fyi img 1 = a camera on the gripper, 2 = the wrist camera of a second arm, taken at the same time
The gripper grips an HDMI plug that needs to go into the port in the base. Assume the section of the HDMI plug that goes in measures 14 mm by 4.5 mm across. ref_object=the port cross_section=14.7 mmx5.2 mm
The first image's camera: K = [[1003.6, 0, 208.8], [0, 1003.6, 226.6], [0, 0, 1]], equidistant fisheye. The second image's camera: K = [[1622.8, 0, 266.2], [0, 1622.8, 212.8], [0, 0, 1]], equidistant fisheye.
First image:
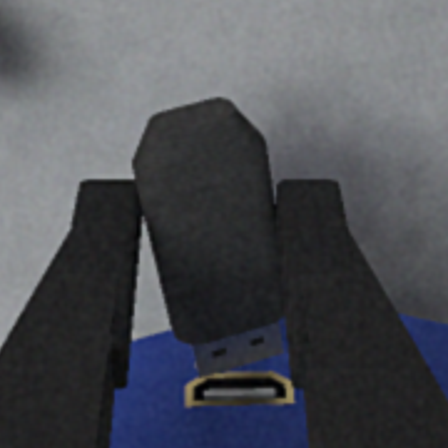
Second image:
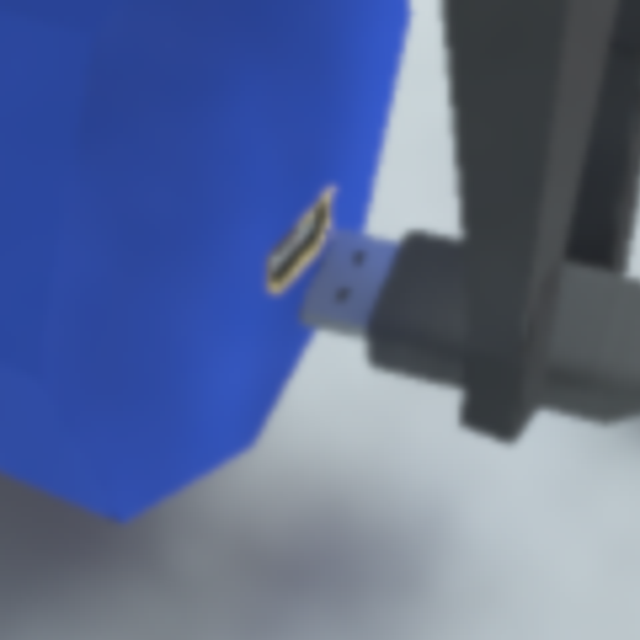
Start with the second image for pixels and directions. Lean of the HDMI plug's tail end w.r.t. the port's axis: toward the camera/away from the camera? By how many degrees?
6° away

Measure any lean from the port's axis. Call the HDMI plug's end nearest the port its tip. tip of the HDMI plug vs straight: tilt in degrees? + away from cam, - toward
-6°

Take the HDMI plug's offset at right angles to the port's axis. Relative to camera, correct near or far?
Near

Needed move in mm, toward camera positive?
2.7 mm

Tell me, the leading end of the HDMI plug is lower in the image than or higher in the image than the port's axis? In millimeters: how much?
3.2 mm lower

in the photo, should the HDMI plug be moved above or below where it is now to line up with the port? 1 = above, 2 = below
1

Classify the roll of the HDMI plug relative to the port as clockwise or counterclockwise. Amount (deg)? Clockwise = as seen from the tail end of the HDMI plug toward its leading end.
14° counterclockwise
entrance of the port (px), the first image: (239, 388)
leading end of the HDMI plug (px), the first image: (238, 358)
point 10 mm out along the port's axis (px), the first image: (238, 341)
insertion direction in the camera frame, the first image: [0.03, 0.82, 0.57]
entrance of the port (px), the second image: (299, 246)
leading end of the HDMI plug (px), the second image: (318, 280)
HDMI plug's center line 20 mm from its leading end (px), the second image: (474, 316)
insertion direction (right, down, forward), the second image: [-0.88, -0.28, 0.39]
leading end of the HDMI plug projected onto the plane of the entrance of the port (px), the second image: (298, 273)
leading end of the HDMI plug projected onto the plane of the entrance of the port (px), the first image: (238, 370)
